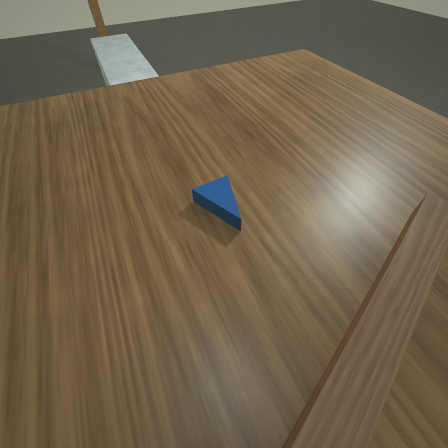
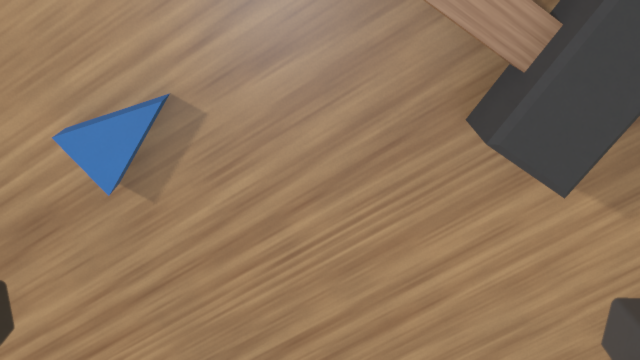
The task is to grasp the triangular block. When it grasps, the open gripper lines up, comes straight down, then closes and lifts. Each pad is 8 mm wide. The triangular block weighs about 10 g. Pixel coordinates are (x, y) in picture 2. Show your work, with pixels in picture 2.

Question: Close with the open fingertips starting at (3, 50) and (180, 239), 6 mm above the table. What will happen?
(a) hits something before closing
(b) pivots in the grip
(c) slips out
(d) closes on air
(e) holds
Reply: Way in: clear.
The fingers overlap it by 8 mm from their tips.
Width at the pads: 31 mm
Once gripped, the pads press on it about 20° from head-on.
Weight: about 10 g
Center of mass: (112, 140), 9 mm horizontally from the middle of where it's gripped
The pads can hold that.
Answer: e
